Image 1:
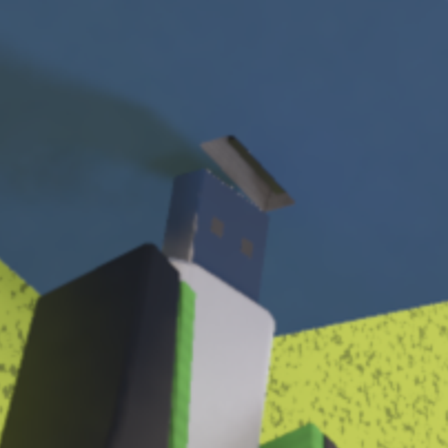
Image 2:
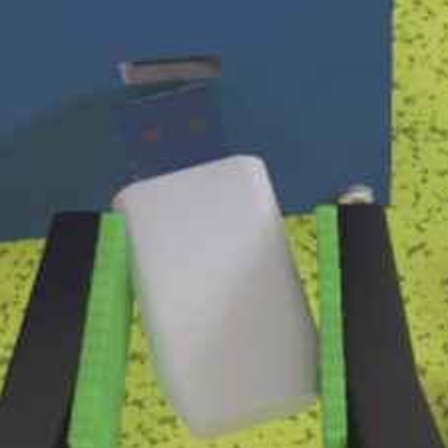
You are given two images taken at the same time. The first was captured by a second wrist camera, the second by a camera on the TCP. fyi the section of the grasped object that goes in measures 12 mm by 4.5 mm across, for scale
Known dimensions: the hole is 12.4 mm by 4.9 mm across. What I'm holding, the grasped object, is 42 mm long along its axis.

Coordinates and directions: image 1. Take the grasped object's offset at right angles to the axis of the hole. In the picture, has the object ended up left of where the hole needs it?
Yes
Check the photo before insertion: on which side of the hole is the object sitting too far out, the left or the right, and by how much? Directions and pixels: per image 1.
The left, 1.9 mm
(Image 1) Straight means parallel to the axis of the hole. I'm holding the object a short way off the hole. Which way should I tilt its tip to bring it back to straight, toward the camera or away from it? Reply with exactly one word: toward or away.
away
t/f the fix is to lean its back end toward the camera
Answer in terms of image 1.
true
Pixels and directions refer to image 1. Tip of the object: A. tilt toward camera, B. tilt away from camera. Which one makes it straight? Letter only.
B
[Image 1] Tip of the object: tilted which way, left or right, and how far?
9° to the left
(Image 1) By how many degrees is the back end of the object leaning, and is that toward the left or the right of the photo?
9°, toward the right.
